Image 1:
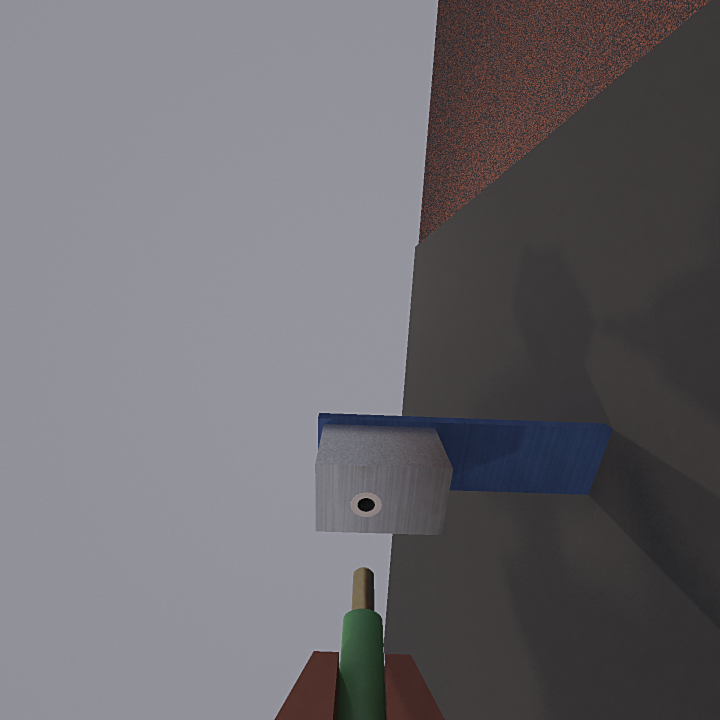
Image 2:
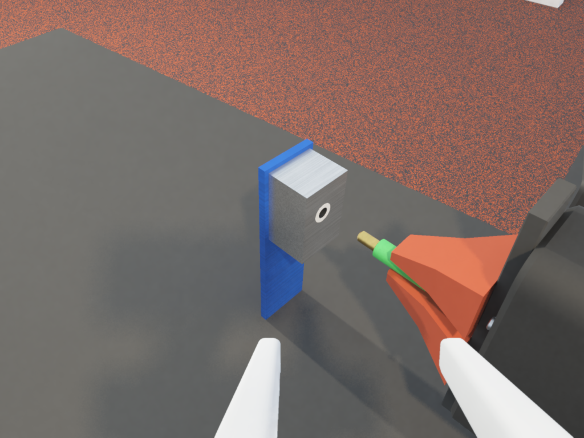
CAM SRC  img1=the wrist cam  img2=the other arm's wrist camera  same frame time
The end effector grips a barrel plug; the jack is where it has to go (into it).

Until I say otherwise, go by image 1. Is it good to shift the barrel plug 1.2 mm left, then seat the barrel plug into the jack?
No. That move goes the wrong way. Move the barrel plug 1.2 mm right. Then push it straight in.
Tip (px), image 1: (363, 571)
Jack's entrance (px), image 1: (366, 504)
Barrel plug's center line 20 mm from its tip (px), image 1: (361, 674)
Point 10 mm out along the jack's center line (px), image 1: (366, 530)
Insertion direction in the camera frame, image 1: [0.00, -0.33, 0.94]
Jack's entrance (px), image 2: (322, 212)
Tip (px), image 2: (359, 235)
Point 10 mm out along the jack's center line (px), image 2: (338, 223)
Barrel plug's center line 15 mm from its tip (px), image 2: (386, 252)
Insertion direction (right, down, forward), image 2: [-0.72, -0.50, 0.48]
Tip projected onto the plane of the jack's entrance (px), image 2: (322, 211)
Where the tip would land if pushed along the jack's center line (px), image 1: (362, 504)
